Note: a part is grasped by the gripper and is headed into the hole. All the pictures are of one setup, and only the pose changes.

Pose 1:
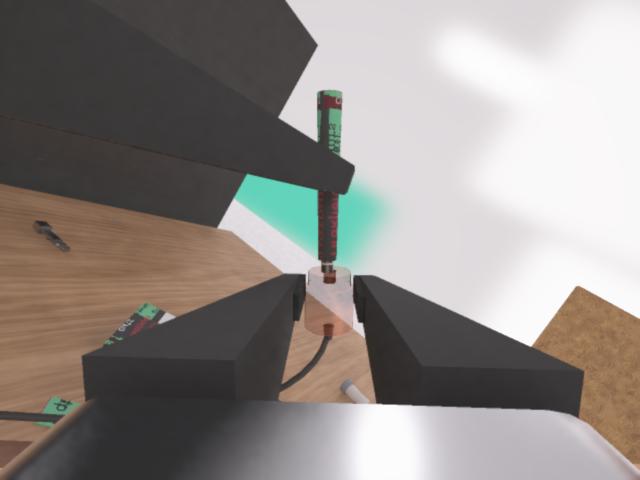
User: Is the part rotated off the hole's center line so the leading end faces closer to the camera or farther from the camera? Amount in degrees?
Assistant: closer, 3°
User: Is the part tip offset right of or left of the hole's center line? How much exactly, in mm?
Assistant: left, 1 mm

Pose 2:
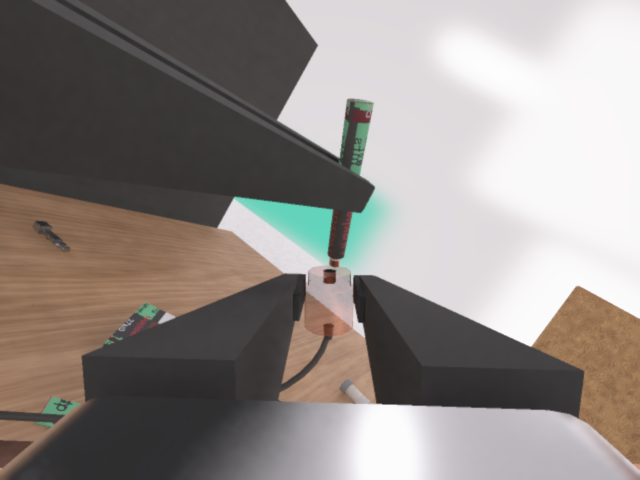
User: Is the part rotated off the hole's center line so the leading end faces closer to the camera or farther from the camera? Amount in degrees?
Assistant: farther, 18°
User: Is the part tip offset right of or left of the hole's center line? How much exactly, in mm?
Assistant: right, 2 mm

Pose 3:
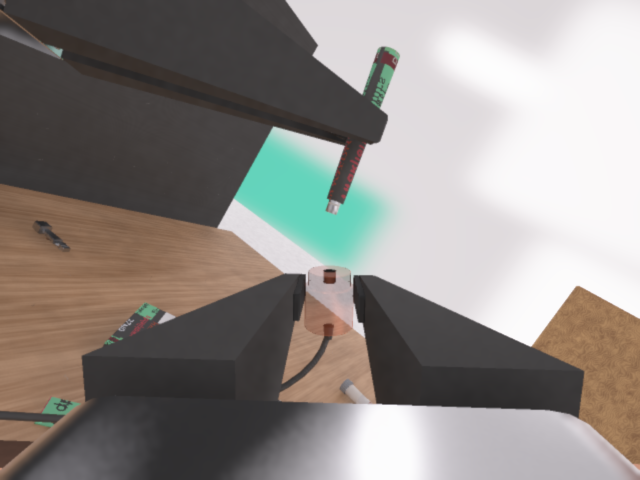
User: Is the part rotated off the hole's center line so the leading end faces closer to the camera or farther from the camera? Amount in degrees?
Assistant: closer, 8°
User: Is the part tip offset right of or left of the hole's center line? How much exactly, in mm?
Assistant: 0 mm

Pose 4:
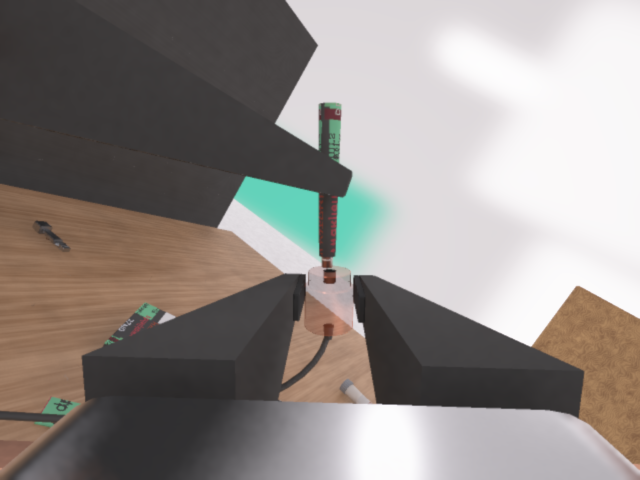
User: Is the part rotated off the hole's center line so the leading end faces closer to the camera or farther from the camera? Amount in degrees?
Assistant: 0°
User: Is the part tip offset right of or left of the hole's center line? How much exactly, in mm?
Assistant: left, 1 mm

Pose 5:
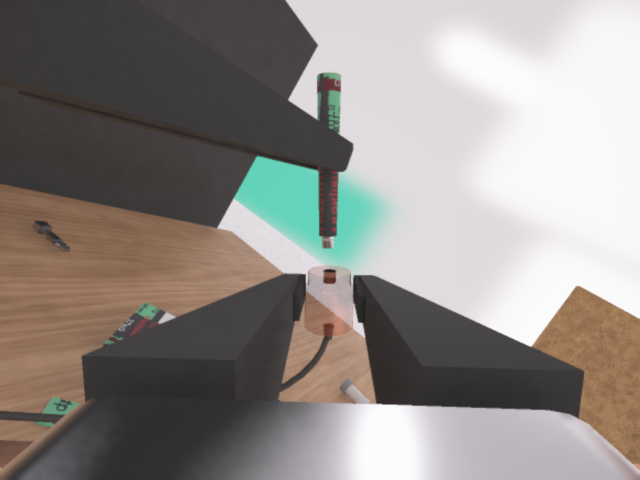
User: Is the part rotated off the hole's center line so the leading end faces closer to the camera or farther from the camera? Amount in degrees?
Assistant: closer, 2°
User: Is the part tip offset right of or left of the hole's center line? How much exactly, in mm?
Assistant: left, 1 mm

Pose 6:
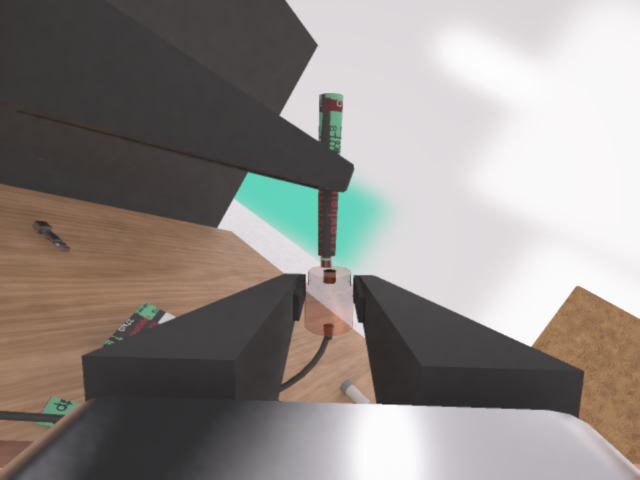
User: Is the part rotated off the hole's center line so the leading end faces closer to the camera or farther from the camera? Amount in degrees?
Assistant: closer, 2°
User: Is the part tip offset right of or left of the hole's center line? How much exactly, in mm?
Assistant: left, 1 mm

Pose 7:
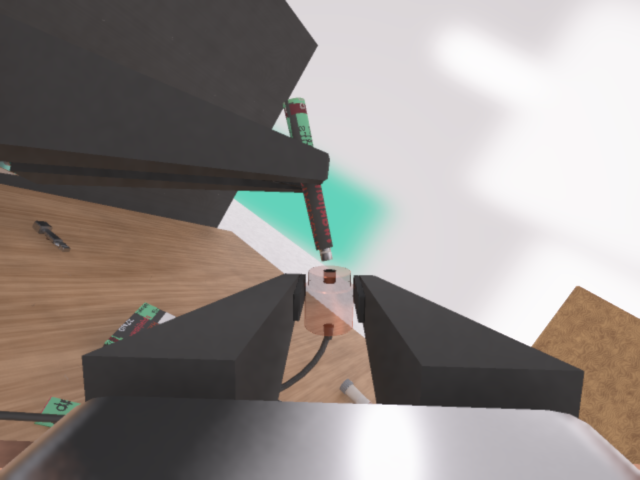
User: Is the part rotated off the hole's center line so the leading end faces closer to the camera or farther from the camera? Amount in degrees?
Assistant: closer, 10°
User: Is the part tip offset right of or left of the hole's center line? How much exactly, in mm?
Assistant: left, 1 mm

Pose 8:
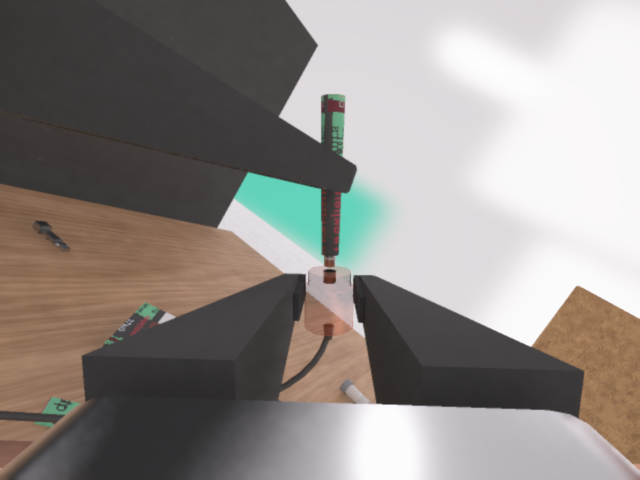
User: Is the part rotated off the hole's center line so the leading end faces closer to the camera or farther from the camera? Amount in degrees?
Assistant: 0°
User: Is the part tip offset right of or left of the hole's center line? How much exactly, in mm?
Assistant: 0 mm
